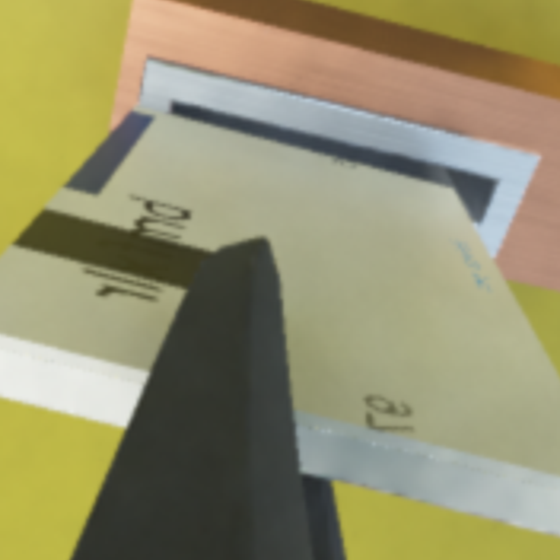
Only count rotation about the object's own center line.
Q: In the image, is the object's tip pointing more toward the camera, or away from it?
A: away
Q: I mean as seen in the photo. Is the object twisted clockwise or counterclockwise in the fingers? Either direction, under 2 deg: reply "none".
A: clockwise
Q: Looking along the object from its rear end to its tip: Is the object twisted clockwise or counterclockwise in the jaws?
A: clockwise
